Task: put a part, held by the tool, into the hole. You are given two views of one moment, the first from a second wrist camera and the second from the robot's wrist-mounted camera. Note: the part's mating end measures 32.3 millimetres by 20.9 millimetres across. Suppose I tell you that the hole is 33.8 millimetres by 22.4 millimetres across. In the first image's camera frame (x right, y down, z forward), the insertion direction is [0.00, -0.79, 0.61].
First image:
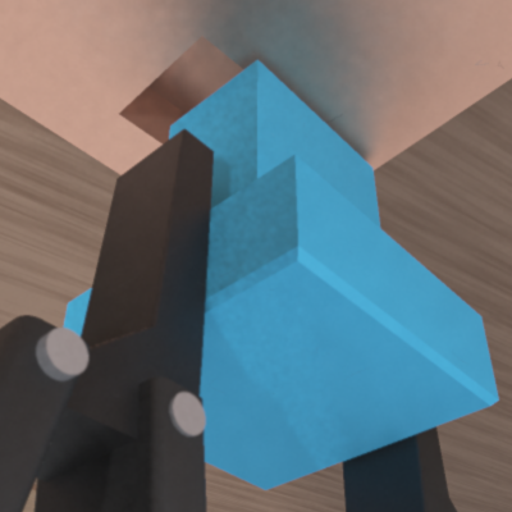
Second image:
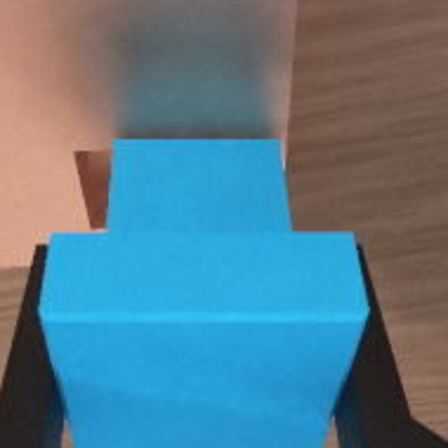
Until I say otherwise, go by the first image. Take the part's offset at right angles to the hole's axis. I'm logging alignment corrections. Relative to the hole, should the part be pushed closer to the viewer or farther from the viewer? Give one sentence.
It should be pushed closer to the viewer.
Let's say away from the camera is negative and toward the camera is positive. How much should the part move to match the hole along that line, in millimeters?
+3 mm
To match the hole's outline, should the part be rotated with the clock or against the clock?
against
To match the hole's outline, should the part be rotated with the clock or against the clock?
against
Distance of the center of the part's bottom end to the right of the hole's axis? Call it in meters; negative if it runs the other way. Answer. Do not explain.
0.008
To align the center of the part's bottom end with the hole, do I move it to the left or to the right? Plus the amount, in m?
0.008 m left
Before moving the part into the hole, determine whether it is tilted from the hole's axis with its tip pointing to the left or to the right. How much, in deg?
0°
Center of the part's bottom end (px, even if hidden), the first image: (274, 143)
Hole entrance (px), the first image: (231, 131)
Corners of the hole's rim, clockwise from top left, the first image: (118, 113), (202, 35), (339, 147), (254, 207)
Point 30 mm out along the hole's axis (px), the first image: (226, 256)
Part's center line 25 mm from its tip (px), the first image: (275, 245)
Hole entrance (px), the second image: (161, 189)
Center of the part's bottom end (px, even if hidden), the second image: (195, 175)
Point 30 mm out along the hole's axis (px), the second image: (158, 299)
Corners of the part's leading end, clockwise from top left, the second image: (120, 139), (272, 139), (263, 207), (126, 207)
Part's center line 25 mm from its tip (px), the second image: (197, 265)
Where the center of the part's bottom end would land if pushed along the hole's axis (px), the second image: (195, 175)
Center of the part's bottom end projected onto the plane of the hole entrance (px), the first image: (274, 142)
